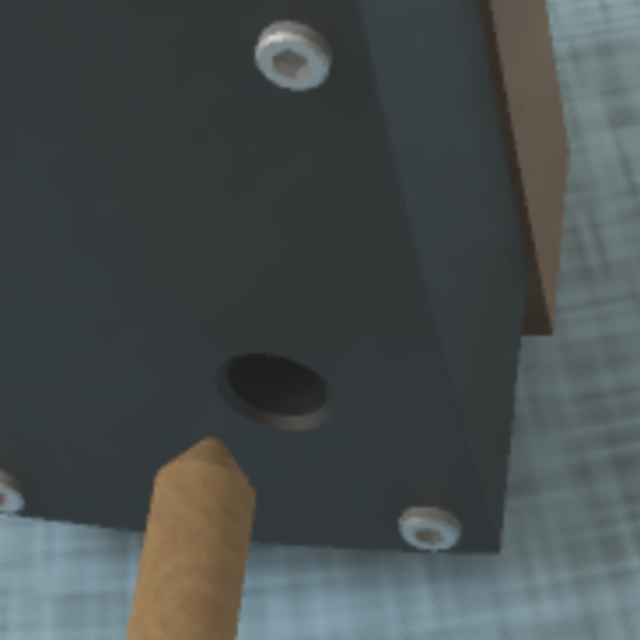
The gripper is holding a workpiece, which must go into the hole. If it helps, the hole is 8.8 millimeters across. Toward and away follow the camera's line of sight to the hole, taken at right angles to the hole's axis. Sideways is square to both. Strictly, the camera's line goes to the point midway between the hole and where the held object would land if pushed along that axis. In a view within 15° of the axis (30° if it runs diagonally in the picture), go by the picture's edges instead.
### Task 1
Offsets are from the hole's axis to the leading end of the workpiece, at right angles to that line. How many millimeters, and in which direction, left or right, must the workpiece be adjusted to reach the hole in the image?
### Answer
3.9 mm, right

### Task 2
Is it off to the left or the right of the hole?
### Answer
left

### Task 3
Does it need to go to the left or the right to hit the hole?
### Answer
right

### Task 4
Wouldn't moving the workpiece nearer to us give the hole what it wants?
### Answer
Yes

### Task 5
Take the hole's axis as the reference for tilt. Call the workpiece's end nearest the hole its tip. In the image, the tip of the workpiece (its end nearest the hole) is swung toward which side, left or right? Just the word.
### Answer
left

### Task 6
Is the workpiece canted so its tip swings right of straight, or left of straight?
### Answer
Left

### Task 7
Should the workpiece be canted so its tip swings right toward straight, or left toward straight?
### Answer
Right
